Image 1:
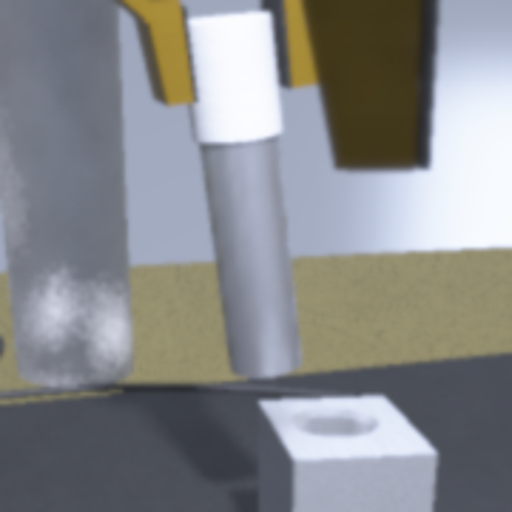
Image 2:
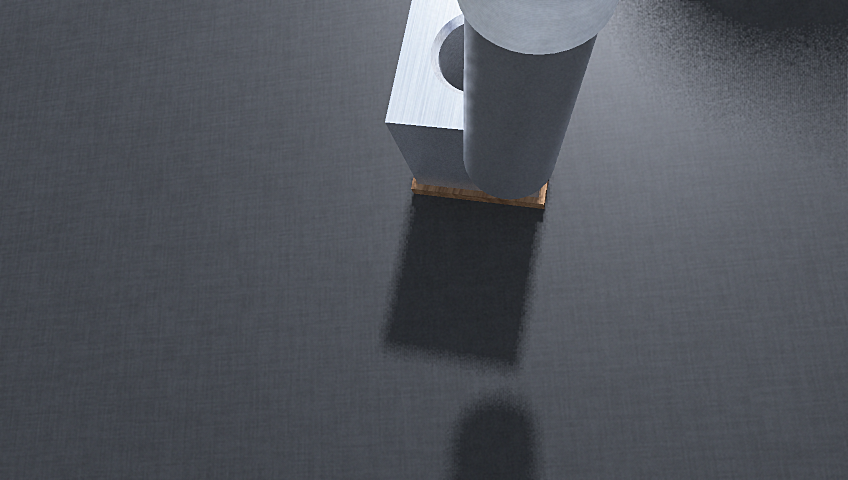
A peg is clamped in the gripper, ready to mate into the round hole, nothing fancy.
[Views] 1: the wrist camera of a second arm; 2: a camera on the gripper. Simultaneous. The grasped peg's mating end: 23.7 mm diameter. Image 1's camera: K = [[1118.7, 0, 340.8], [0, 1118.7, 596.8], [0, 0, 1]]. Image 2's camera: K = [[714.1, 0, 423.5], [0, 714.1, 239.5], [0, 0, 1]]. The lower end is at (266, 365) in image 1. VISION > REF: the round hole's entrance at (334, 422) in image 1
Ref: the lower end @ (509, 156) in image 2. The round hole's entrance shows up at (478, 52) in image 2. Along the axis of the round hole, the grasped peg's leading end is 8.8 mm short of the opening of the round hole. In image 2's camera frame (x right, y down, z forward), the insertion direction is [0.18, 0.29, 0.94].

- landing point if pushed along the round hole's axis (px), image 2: (511, 169)
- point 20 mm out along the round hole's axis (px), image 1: (336, 358)
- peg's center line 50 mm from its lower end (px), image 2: (526, 51)
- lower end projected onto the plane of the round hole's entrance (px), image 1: (265, 391)

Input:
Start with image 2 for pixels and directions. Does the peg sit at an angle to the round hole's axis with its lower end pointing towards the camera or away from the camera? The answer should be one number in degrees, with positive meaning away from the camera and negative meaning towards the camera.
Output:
1

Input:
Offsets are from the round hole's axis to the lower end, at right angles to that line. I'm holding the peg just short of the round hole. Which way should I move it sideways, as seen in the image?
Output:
Left.

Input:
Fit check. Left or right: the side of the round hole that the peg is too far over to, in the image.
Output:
Right
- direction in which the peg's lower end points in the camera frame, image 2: [0.05, 0.29, 0.96]

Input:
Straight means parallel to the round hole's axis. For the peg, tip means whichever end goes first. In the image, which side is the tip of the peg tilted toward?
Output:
Left

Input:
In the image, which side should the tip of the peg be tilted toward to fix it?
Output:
Right

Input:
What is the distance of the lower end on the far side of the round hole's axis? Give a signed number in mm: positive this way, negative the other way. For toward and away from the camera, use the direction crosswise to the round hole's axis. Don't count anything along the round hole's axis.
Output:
-37.5

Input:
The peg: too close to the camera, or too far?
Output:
Too close
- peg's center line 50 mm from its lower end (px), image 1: (246, 207)
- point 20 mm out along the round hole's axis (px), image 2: (469, 10)

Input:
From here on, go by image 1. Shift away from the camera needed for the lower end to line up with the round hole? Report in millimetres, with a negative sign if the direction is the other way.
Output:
-30.4

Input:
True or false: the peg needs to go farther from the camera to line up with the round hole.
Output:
False
